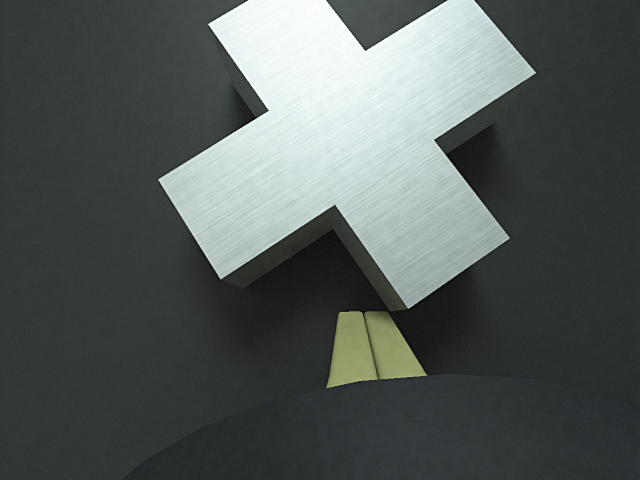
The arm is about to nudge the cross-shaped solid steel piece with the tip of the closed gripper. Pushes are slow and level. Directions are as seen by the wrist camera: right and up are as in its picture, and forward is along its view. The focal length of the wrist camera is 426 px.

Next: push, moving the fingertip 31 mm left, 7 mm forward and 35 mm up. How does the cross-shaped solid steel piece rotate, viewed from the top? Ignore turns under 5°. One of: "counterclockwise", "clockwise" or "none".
clockwise

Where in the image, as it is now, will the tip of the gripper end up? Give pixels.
(251, 193)

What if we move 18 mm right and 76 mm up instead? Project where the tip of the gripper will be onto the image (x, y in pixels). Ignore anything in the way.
(431, 40)
